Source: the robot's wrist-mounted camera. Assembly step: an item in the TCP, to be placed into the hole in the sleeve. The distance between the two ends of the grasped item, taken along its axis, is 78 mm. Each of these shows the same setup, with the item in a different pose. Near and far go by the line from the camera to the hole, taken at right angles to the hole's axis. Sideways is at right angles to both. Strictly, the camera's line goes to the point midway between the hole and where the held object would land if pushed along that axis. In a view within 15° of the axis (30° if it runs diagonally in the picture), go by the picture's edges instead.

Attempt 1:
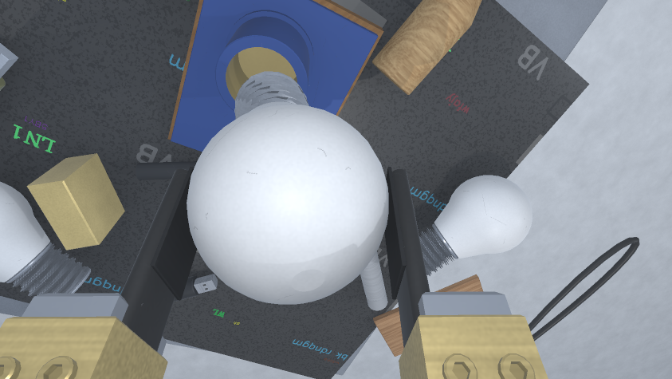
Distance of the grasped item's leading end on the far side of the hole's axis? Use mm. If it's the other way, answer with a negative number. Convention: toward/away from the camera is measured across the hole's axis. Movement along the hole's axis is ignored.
1.2
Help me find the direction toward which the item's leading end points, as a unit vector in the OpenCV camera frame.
[-0.24, -0.59, 0.77]
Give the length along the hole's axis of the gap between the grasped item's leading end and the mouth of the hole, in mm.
12.1

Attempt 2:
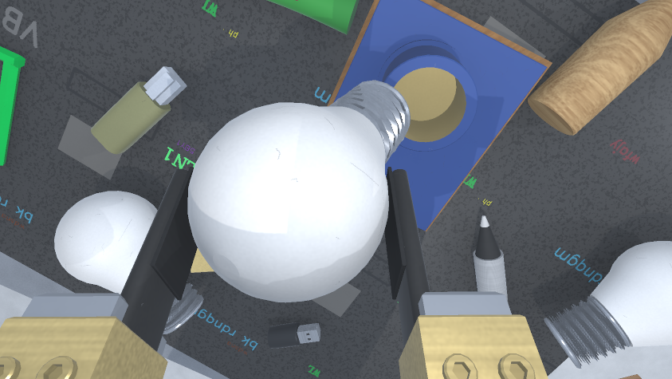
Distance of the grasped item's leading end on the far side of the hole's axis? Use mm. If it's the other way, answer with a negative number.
1.3
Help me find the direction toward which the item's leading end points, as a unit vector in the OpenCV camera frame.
[0.46, -0.51, 0.73]
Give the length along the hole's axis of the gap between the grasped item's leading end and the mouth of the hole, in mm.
4.1

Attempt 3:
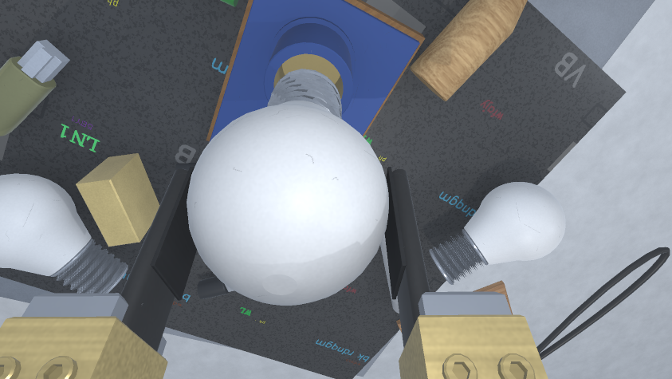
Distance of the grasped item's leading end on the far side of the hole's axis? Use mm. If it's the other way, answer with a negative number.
0.0
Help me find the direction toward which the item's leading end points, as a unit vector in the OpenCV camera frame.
[-0.01, -0.62, 0.79]
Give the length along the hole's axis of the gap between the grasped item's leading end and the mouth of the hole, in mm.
11.5

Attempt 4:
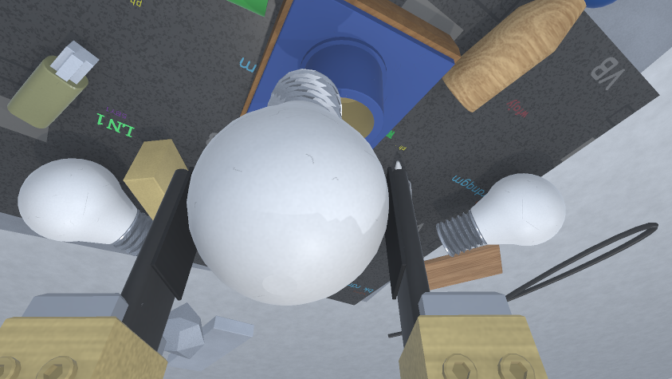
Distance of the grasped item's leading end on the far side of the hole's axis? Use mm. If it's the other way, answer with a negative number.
-13.1
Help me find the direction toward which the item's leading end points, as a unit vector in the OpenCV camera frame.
[-0.01, -0.62, 0.79]
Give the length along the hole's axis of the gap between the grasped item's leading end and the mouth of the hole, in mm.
3.7

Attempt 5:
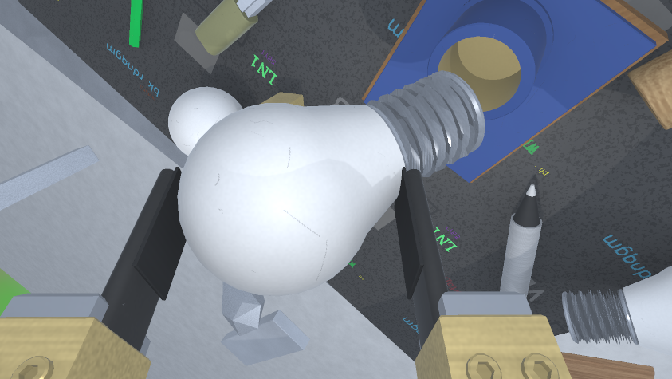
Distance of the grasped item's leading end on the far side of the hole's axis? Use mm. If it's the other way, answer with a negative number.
-2.4
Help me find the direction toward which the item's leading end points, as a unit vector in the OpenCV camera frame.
[0.87, -0.43, 0.23]
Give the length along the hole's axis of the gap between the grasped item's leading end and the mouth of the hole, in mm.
28.4

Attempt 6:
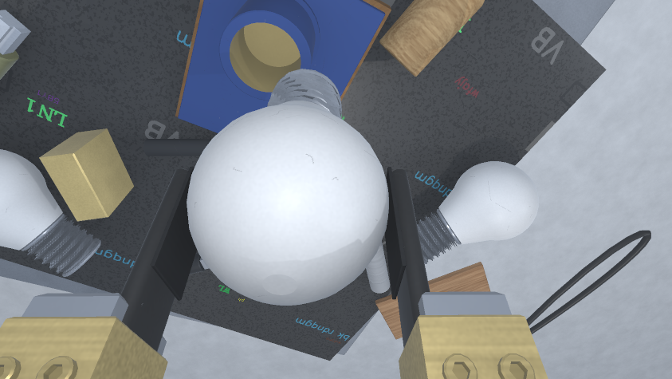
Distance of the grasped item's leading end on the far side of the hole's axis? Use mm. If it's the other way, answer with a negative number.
3.2
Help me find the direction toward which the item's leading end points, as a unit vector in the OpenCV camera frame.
[-0.01, -0.62, 0.79]
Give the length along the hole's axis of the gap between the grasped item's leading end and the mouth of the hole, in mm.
16.0
